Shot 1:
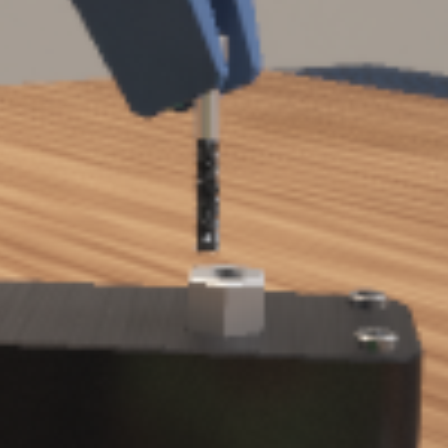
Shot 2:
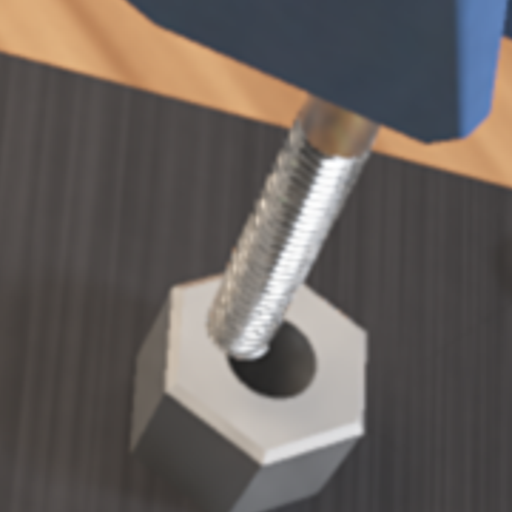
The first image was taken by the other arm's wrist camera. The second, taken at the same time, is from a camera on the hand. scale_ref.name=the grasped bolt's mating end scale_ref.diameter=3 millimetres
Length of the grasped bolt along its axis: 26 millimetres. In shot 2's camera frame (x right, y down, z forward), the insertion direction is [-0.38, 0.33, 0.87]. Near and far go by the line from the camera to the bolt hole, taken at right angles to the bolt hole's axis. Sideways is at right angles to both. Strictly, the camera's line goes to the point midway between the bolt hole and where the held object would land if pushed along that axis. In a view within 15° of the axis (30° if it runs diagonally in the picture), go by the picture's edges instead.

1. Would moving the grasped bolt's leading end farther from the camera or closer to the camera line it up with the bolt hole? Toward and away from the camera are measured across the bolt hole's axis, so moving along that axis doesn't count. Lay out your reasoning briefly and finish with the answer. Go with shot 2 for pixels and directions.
Shot 2: tip at [237, 330], bolt hole at [271, 356]
Shot 1: tip at [207, 250], bolt hole at [227, 273]
Let g be the gap along the axis, d the offset away from shot 2's camera, and s the offset to the right in shot 2
s ≈ -1.8 mm
In shot 2 it looks 0.1 mm out along the axis: 0.58 g + 0.81 d + 0.01 s = 0.1
In shot 1 it looks 2.6 mm out along the axis: 0.97 g + 0.21 d - 0.1 s = 2.6
Solving: g = 2.9 mm, d = -1.9 mm
So: Farther

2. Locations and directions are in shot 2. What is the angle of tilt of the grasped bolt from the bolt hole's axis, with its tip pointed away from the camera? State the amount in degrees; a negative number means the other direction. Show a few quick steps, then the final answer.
If it were straight, the grasped bolt would be seen about 36° from end-on
It's seen about 37° from end-on
Its top leans 37 - 36 = 1° farther from the camera, so its tip points closer to the camera
So: -1

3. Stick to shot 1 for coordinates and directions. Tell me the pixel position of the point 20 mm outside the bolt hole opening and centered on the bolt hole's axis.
[231, 108]

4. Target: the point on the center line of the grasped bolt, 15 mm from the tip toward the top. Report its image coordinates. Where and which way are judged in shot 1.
[207, 126]

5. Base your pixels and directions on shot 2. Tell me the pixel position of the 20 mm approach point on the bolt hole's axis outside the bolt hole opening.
[445, 78]

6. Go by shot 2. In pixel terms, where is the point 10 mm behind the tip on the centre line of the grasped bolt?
[307, 186]

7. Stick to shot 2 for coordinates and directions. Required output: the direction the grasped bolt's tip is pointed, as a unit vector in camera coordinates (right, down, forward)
[-0.35, 0.37, 0.86]

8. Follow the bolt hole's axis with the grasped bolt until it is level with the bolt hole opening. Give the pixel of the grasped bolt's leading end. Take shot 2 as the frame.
[218, 363]

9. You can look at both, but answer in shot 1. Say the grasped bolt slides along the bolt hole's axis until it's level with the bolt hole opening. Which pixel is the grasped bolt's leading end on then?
[207, 274]
